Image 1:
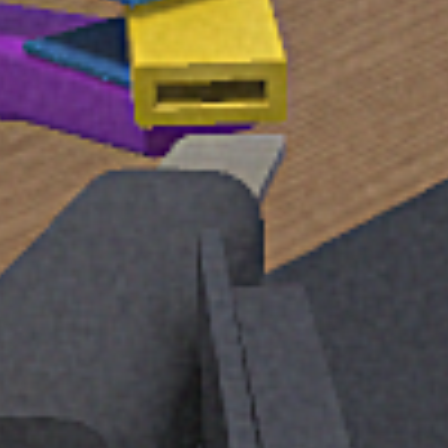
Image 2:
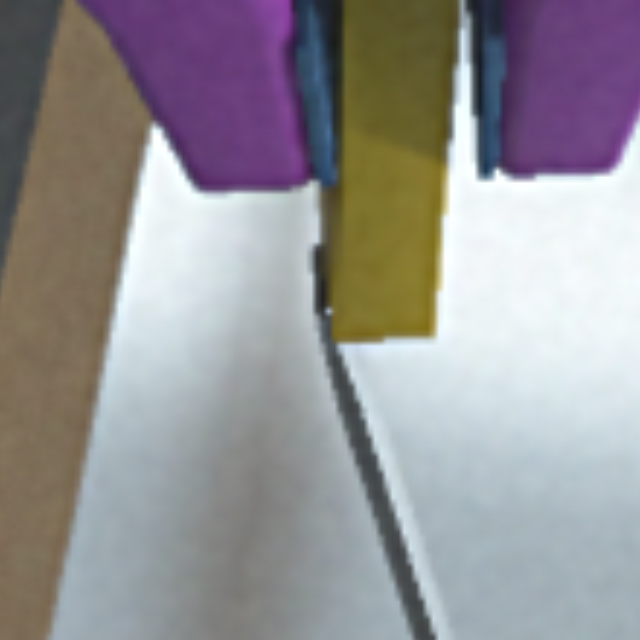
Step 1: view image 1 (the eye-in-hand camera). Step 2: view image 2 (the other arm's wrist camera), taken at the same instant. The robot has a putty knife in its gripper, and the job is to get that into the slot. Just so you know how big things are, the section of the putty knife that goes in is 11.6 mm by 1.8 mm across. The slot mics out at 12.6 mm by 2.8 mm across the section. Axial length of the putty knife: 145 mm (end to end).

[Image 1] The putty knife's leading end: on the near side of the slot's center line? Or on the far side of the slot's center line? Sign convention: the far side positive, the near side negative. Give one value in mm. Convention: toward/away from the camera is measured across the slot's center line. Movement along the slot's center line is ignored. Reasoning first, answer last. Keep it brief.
Image 1: leading end at (238, 138), slot at (211, 93)
Image 2: leading end at (318, 280), slot at (375, 261)
Let g be the gap along the axis, d the offset away from image 1's camera, and s the offset to the right in image 1
s ≈ 2.0 mm
In image 1 it looks 5.5 mm out along the axis: 0.39 g + 0.92 d - 0.01 s = 5.5
In image 2 it looks 1.7 mm out along the axis: 0.76 g - 0.04 d - 0.65 s = 1.7
Solving: g = 4.2 mm, d = 4.2 mm
Final answer: 4.2
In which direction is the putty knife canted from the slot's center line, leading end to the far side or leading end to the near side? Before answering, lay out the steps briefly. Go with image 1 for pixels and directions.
Leading end at (238, 138)
50 mm back along its center line: (191, 210)
If it were straight, that would be at (282, 352)
The difference has a component of 143.6 px to the near side
At about 9.52 px/mm, that's 143.6 / 9.52 = 15.1 mm
Its rear end leans asin(15.1 / 50) = 18° that way, so its leading end points to the far side
Final answer: Far side
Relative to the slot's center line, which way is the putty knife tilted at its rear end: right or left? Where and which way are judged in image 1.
Left
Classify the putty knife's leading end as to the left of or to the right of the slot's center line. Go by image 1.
Right
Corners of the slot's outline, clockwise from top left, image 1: (156, 84), (266, 80), (266, 103), (156, 106)
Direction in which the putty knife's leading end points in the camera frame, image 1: [0.20, -0.09, 0.98]
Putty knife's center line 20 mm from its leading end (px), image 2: (384, 485)
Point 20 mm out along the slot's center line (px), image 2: (364, 453)
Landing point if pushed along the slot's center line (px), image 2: (320, 238)
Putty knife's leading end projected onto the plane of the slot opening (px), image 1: (235, 123)
